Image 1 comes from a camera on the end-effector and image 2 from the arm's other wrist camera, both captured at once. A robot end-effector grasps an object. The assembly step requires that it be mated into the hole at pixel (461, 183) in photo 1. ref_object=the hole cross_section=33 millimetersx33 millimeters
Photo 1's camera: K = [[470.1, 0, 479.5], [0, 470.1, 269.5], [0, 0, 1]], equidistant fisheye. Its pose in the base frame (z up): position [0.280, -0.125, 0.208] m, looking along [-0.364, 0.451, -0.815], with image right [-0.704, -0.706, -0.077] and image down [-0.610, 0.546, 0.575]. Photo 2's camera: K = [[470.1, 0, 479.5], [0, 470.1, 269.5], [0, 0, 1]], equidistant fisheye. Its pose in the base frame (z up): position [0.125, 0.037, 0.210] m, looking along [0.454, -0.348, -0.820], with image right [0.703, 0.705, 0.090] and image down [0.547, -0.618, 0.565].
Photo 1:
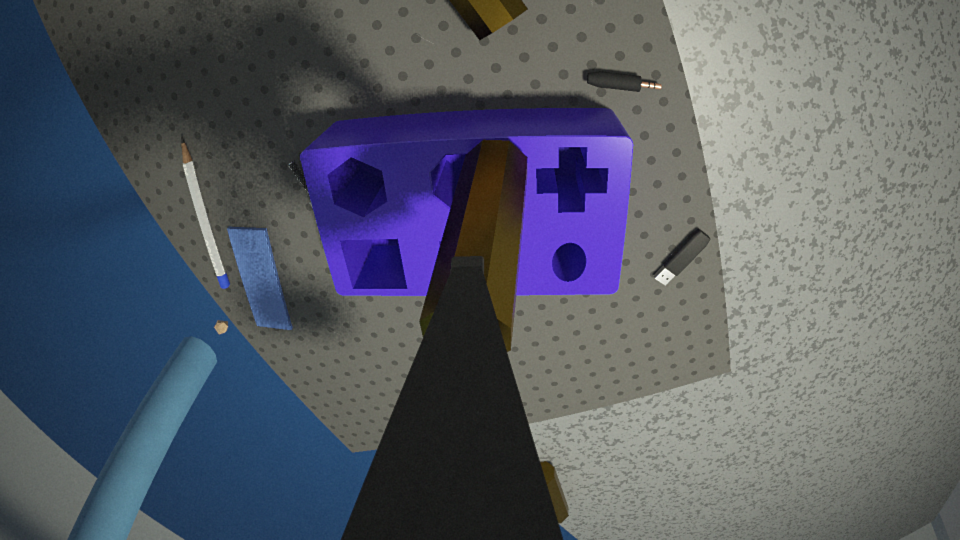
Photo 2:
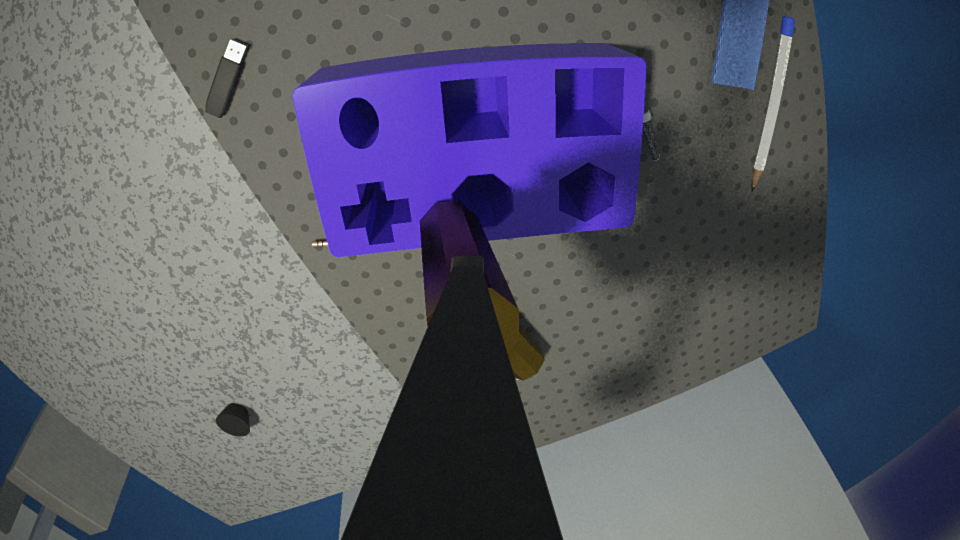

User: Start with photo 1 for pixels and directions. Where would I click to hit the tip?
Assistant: (496, 166)
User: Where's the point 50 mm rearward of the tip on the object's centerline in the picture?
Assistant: (485, 228)
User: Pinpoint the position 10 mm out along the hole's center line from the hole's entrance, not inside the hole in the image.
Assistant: (459, 190)
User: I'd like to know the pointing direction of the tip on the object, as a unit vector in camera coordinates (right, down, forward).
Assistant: [0.13, -0.71, 0.69]
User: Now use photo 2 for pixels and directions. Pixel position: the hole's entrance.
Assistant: (482, 202)
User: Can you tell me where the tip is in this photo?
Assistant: (449, 229)
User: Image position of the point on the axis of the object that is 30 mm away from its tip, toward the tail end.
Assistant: (453, 248)
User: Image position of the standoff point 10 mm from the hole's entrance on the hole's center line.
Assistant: (484, 210)
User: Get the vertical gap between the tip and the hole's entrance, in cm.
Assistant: 0.6 cm
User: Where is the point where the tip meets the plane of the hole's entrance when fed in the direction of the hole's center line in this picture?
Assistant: (448, 224)
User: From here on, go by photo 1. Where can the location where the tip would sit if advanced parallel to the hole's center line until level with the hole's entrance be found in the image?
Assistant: (497, 162)
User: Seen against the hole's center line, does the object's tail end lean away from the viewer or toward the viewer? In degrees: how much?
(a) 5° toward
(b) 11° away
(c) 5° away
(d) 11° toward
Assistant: b
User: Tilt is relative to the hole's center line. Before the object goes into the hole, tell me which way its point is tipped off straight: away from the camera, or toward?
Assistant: Toward
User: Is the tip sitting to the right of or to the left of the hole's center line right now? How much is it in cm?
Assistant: Right, 1.7 cm
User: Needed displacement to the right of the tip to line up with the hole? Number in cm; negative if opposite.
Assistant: -1.7
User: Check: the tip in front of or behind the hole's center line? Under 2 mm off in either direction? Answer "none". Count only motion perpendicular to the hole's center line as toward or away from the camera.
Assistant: In front
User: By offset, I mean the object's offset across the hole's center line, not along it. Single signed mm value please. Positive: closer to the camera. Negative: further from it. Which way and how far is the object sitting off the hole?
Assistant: 16
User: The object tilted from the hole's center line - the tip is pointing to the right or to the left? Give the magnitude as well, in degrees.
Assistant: Right, 1°
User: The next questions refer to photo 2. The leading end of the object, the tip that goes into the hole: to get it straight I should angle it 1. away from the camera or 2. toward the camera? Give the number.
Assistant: 2
